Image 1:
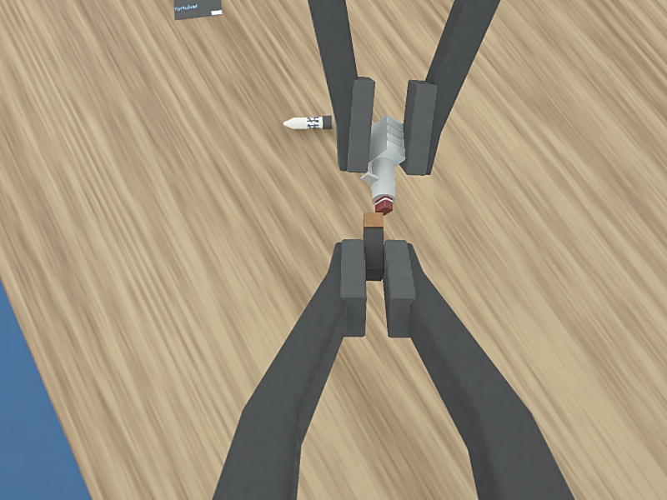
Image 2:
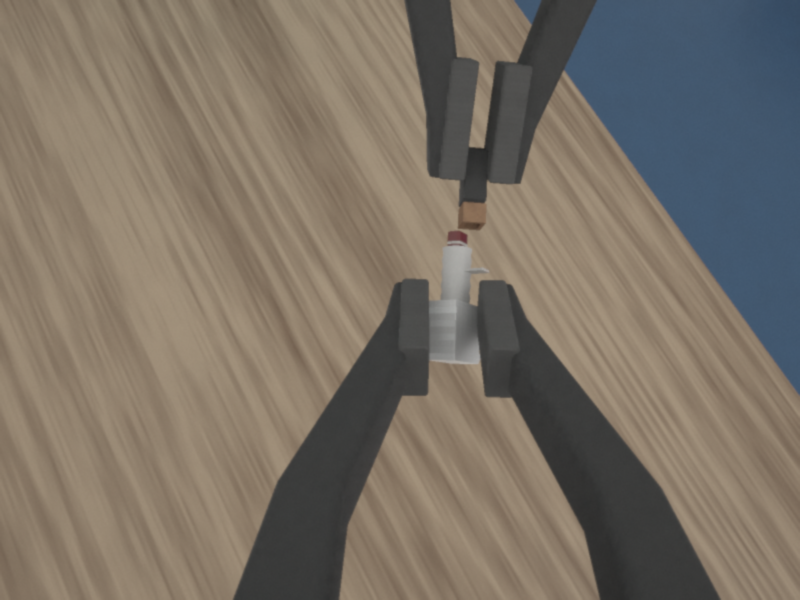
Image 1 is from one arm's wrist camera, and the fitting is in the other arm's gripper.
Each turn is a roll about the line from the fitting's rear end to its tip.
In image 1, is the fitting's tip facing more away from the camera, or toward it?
Toward

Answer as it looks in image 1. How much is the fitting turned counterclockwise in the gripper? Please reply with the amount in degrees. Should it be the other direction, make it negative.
-31
